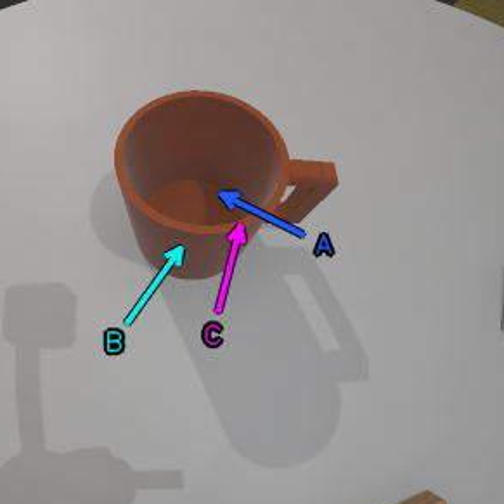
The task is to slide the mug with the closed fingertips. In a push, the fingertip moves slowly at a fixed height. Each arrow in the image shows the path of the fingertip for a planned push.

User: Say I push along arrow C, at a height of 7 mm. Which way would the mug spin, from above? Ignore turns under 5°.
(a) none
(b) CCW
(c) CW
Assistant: b
